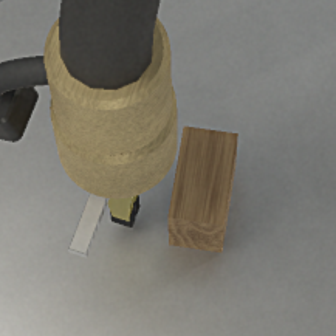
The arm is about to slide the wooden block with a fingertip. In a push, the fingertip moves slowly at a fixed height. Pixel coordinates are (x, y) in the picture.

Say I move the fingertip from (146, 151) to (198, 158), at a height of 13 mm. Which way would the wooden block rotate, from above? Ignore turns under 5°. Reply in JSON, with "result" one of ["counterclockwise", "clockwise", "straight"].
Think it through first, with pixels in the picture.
In the picture, it goes mostly right.
The center of mass is at (203, 190). Projected to the push's height, it's at (203, 196).
The push's line passes above the center of mass.
Pushing right, above the center of mass, turns it clockwise.
Answer: {"result": "clockwise"}
